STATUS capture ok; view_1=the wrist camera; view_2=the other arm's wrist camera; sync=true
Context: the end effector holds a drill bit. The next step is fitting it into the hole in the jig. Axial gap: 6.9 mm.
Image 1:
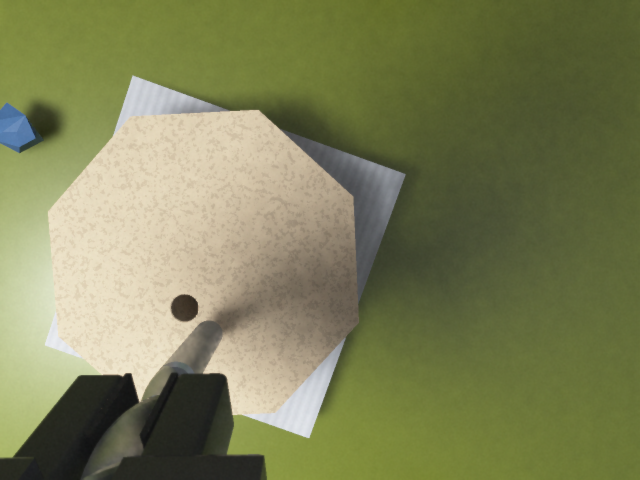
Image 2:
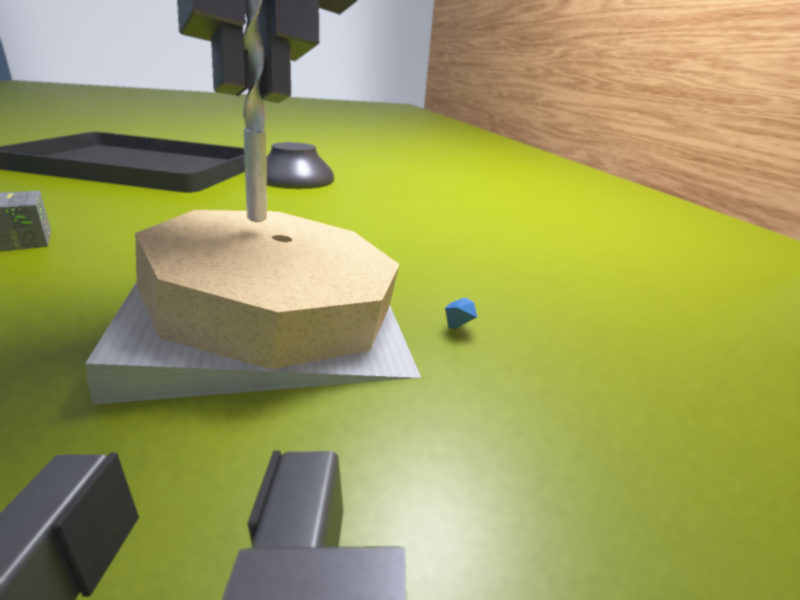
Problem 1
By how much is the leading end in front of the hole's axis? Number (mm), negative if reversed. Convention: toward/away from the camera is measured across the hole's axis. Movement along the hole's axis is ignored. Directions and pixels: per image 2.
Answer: -3.2
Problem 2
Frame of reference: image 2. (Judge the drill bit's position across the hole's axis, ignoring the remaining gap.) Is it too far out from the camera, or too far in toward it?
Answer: Too far out from the camera, 3.2 mm.
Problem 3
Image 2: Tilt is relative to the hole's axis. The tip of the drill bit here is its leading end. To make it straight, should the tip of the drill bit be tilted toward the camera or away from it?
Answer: The tip should be tilted 2° toward the camera.
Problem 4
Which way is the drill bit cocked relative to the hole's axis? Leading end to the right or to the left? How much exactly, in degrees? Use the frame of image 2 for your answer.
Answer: Right, 6°
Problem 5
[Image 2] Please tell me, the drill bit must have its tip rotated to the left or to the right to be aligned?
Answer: To the left.
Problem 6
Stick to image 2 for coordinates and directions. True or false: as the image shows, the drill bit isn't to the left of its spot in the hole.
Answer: False
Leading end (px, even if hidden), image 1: (209, 333)
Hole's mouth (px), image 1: (184, 308)
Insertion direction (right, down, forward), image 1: [0.01, -0.05, 1.00]
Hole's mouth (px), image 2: (282, 238)
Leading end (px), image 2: (256, 219)
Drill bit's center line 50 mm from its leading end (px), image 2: (254, 112)
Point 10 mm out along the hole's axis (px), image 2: (284, 219)
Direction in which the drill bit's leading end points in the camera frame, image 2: [-0.13, 0.87, 0.48]
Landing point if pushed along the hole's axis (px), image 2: (255, 232)
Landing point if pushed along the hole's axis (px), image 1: (214, 328)
